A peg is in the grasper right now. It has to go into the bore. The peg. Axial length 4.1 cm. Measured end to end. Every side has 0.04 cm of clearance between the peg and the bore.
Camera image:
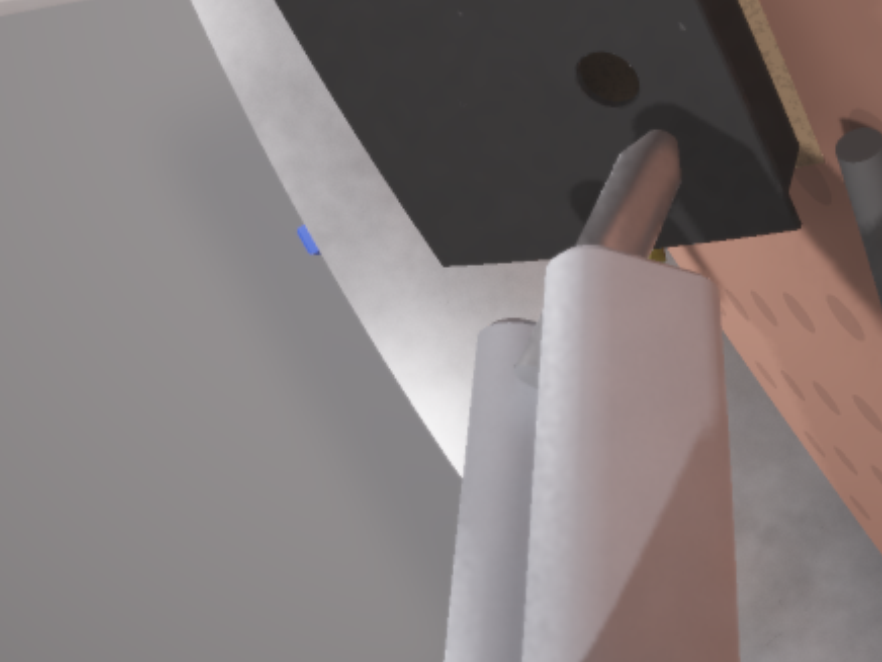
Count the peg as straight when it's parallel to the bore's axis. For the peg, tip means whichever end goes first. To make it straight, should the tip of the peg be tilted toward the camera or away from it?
The tip should be tilted 13° away from the camera.

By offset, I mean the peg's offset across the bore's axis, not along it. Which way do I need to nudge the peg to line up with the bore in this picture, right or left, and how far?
Left, 11.6 mm

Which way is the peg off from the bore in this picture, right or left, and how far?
Right, 11.6 mm
